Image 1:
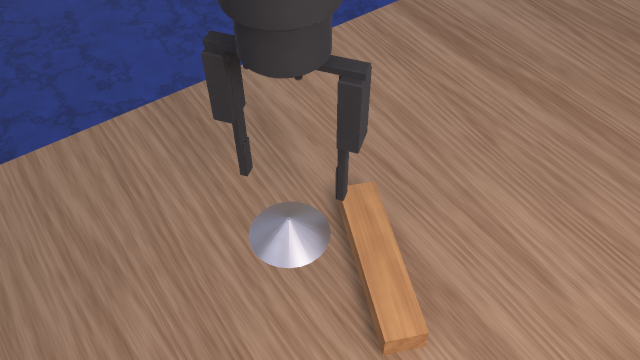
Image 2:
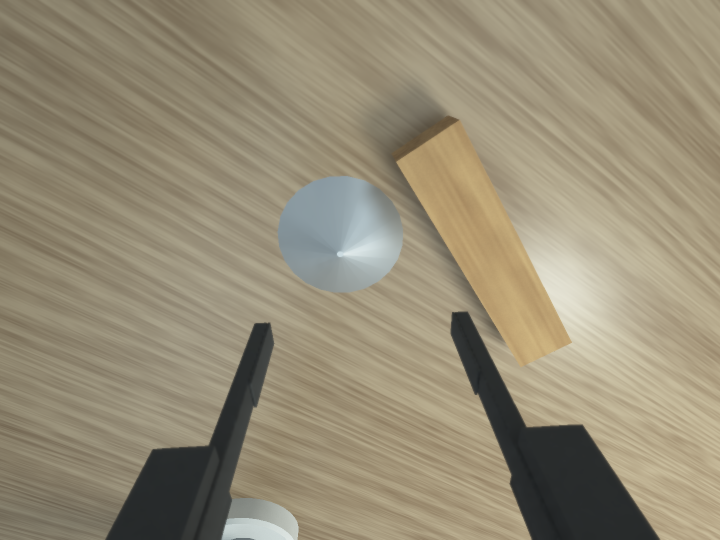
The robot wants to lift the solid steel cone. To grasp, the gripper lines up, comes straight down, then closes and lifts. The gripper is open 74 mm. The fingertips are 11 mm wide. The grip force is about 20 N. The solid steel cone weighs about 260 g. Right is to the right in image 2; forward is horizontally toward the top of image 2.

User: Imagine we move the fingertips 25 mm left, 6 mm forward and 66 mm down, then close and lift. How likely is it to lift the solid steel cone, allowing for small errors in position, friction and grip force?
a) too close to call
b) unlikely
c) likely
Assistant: b
